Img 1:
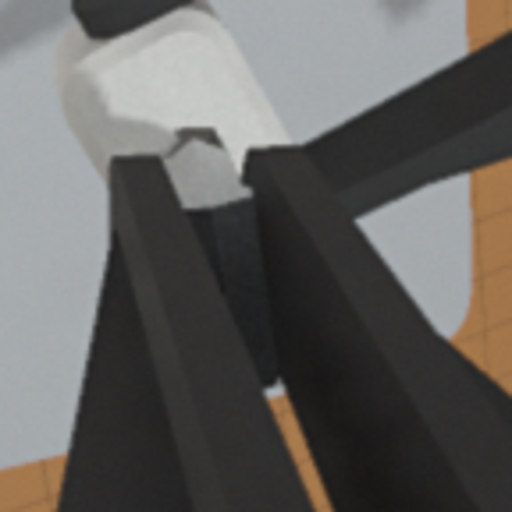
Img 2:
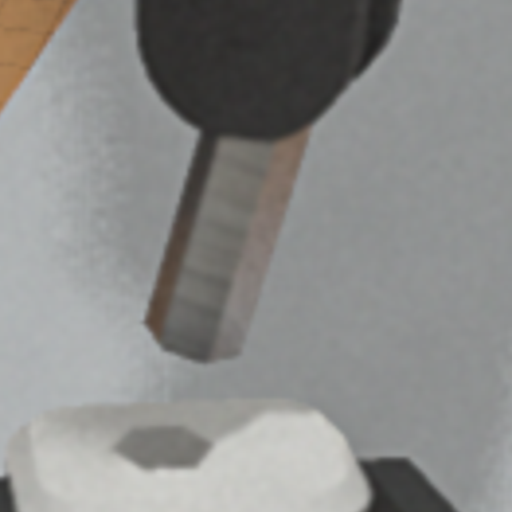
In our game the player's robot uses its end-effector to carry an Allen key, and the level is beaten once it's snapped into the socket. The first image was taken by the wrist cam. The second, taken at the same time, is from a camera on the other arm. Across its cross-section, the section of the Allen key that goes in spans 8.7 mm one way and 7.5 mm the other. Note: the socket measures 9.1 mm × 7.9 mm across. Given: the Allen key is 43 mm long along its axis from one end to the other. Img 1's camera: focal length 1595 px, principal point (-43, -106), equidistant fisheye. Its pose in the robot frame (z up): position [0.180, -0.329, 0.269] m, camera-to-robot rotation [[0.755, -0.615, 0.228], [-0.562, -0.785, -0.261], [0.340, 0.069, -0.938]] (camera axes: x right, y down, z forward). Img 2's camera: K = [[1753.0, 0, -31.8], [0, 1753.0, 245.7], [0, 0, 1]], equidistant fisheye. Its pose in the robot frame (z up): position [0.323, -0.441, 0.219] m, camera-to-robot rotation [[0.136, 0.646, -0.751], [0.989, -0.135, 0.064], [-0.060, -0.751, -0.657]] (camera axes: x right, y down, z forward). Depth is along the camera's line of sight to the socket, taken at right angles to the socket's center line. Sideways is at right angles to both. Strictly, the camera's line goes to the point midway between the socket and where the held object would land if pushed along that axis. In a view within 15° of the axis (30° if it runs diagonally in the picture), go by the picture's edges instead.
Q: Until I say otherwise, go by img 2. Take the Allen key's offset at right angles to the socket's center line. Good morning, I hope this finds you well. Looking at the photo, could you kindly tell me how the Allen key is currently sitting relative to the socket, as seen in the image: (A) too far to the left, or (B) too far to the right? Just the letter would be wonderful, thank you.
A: B
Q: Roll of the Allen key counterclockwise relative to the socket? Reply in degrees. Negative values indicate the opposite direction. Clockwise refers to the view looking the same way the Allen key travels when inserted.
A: -21
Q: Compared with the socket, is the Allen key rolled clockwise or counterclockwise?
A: clockwise
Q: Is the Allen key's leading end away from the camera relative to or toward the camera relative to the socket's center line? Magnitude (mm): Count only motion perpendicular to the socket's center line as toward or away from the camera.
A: away, 0.3 mm
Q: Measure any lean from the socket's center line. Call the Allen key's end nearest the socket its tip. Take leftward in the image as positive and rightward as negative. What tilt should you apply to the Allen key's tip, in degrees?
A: -14°
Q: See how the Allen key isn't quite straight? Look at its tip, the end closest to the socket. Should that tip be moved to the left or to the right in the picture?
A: Right
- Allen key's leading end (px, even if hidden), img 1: (199, 175)
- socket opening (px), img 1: (193, 158)
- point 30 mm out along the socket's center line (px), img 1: (240, 263)
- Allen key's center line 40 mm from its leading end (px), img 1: (217, 248)
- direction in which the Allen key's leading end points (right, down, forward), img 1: [0.11, 0.01, 0.99]
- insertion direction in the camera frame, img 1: [-0.02, -0.20, 0.98]
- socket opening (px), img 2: (163, 447)
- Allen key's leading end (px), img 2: (189, 344)
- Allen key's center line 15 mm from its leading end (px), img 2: (240, 179)
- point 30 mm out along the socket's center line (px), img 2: (173, 112)
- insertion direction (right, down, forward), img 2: [0.02, 0.93, 0.36]
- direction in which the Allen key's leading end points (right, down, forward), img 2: [-0.23, 0.91, 0.34]
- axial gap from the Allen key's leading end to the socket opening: 9.6 mm
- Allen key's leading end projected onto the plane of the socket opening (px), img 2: (185, 446)
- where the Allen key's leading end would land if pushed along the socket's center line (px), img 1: (185, 145)
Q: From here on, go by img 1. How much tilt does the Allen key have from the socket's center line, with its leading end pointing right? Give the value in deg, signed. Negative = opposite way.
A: 2
